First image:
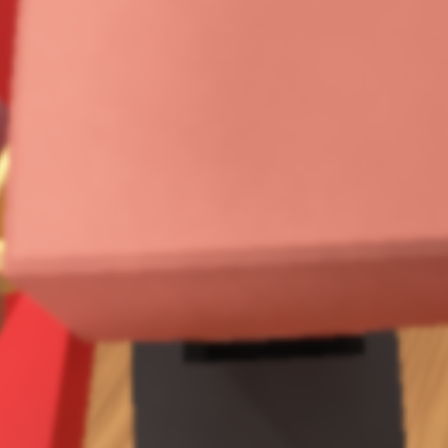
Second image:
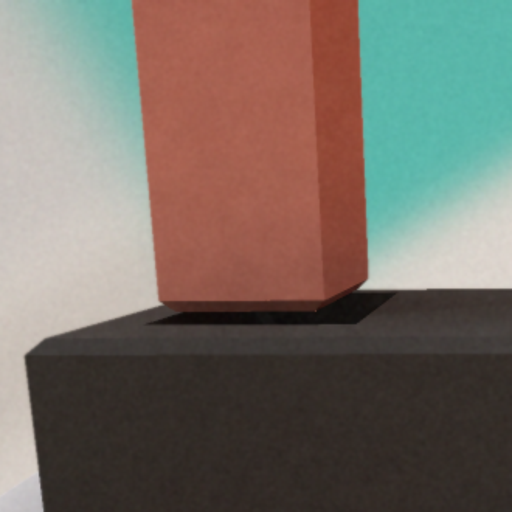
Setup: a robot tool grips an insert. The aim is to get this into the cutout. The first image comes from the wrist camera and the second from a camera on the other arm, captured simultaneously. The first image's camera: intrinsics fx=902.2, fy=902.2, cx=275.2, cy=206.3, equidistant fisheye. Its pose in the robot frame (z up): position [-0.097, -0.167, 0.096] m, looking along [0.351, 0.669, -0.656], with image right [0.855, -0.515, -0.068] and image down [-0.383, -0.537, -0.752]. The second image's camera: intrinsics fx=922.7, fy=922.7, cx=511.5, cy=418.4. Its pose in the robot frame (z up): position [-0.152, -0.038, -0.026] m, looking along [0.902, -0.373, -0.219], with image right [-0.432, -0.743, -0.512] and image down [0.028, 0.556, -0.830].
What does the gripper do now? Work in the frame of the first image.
Shift the insert 0.0017 m left and 0.0018 m down in the image. Then push it straight in.
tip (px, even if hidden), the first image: (281, 294)
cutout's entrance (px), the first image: (271, 305)
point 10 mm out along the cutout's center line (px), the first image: (270, 292)
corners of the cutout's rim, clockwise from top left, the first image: (180, 255), (357, 246), (365, 355), (183, 364)
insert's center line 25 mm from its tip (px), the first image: (279, 259)
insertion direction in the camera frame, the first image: [0.02, 0.32, 0.95]
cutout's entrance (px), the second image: (289, 306)
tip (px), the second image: (278, 298)
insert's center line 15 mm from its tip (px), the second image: (270, 163)
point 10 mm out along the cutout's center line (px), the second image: (284, 215)
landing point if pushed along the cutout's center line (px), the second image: (278, 304)
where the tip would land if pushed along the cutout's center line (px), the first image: (281, 295)
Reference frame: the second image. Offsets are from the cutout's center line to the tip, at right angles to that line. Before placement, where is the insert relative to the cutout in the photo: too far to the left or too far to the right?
It's too far to the left.
